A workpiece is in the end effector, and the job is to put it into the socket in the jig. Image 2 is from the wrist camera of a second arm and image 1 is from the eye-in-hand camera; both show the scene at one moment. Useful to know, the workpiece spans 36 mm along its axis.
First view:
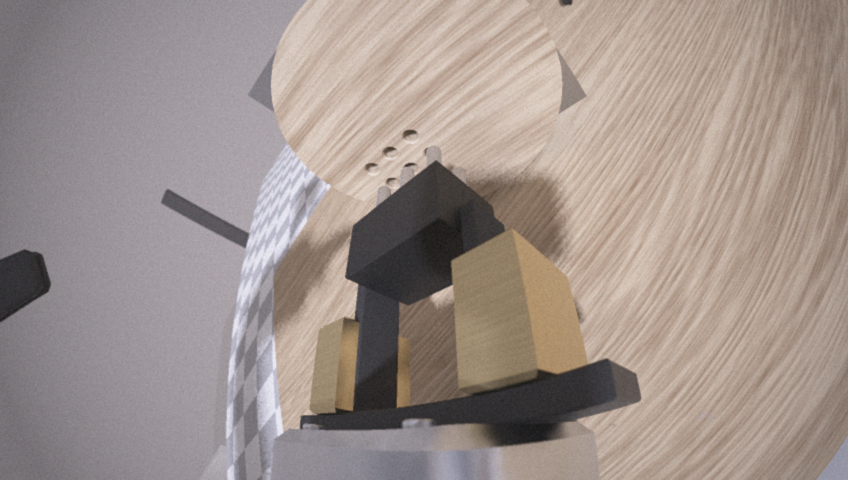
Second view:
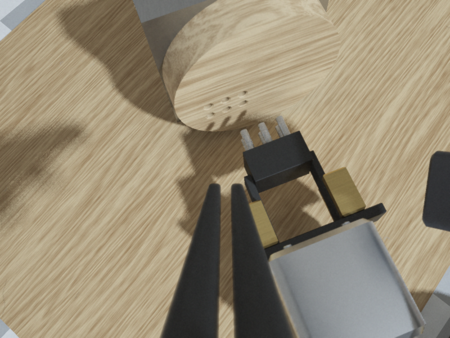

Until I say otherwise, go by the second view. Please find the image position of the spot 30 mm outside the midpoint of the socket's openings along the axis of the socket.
[242, 143]
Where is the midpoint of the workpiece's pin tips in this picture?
[261, 128]
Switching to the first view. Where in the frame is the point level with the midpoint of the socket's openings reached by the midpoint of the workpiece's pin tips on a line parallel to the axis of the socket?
[420, 138]
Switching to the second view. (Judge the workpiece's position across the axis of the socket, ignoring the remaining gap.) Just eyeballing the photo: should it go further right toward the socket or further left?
It should go further left.
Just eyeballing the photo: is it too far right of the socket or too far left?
It's too far right.
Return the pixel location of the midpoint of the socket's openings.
[226, 105]
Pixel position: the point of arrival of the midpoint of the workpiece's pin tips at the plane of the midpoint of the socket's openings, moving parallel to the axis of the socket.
[246, 95]
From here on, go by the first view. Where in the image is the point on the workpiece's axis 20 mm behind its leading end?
[420, 226]
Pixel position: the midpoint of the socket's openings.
[401, 161]
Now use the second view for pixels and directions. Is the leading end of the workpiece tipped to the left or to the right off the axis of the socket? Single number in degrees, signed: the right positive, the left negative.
0
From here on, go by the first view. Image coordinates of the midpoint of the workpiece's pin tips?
[420, 181]
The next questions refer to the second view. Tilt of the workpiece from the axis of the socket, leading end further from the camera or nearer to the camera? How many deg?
0°
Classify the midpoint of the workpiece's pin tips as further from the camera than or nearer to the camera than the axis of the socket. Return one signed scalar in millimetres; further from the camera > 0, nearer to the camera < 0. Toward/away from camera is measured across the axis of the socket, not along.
-0.3
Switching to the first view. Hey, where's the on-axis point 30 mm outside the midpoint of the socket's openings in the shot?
[397, 213]
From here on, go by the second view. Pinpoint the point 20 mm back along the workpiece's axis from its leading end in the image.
[273, 155]
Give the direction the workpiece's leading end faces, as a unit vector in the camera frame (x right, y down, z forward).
[-0.35, -0.86, 0.36]
